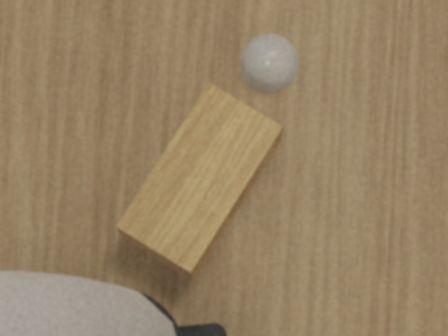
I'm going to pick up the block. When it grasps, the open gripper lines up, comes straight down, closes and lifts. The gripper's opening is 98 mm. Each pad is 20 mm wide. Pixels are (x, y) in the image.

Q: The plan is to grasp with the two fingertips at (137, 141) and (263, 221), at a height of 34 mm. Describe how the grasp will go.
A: It's held firmly, and lifts cleanly.
